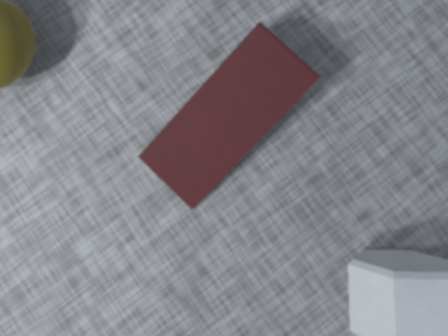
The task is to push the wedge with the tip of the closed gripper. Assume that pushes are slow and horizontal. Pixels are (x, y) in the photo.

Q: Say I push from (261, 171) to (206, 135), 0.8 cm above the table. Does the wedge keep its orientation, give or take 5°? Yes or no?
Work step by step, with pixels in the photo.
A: In the photo, it goes mostly left.
The center of mass is at (241, 99).
The push's line passes below the center of mass.
Pushing left, below the center of mass, turns it clockwise.
Answer: No
